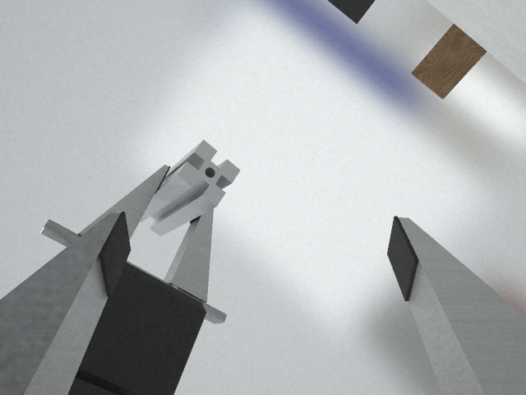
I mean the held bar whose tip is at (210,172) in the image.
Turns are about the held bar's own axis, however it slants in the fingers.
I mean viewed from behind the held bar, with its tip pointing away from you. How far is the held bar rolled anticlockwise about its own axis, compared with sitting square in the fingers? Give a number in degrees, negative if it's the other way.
7
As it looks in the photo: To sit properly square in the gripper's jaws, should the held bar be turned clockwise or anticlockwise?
Anticlockwise
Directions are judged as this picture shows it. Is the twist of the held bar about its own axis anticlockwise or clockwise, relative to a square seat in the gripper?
Clockwise
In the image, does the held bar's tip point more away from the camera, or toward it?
Toward
